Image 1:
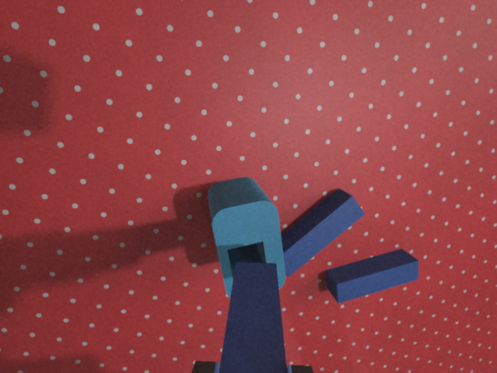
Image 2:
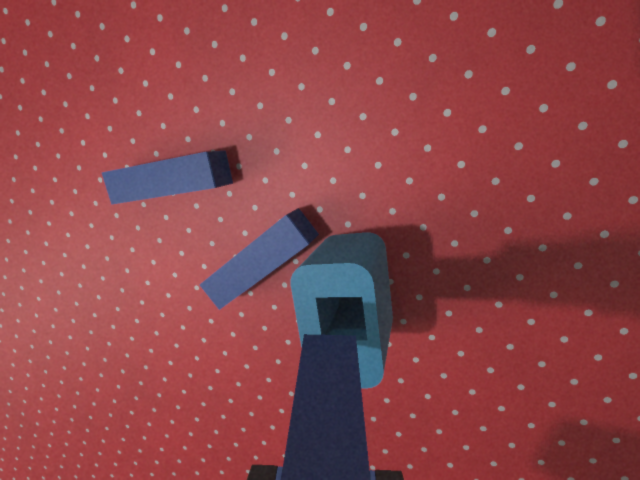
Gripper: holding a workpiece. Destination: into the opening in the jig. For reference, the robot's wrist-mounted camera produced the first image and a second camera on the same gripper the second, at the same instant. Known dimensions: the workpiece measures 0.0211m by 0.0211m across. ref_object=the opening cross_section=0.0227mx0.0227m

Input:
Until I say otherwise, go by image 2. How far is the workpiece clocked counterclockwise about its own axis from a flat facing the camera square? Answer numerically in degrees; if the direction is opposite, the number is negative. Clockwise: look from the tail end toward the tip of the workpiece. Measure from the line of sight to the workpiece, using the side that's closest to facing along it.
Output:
1
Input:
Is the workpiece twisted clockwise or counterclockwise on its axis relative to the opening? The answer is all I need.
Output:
Clockwise
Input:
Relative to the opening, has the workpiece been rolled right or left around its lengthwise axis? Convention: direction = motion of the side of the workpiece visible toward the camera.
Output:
Right
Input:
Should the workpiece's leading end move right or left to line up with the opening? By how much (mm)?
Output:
Left, 2 mm
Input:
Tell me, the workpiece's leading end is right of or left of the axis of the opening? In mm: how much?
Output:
Right, 2 mm
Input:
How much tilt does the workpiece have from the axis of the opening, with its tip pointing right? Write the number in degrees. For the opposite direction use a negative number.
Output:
-13
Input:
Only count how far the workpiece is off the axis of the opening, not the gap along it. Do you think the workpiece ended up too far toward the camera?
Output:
No
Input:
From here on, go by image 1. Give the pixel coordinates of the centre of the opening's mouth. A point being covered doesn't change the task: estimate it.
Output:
(248, 261)
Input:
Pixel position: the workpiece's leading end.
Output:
(255, 279)
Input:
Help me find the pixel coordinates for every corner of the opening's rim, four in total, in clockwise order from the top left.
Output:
(227, 249), (263, 241), (267, 272), (233, 280)
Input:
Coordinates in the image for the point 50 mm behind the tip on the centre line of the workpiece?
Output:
(253, 365)
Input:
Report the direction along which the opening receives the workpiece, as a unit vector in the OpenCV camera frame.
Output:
[-0.19, -0.29, 0.94]
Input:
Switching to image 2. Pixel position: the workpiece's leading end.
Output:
(329, 356)
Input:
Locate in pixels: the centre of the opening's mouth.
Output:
(341, 318)
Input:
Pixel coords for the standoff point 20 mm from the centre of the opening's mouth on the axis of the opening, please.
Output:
(331, 341)
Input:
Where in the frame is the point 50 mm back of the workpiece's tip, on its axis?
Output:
(326, 466)
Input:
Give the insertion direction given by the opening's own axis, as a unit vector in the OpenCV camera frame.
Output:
[0.28, -0.27, 0.92]
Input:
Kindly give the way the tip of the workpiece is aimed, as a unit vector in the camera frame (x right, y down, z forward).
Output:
[0.04, -0.29, 0.96]
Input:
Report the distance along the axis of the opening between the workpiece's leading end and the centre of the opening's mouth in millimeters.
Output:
24 mm
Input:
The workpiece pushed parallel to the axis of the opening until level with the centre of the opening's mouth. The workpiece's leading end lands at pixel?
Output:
(342, 327)
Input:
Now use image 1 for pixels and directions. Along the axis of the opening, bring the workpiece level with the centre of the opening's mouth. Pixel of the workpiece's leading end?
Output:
(247, 255)
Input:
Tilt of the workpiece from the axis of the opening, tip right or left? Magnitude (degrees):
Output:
Right, 13°
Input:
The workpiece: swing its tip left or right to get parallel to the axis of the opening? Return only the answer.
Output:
Left
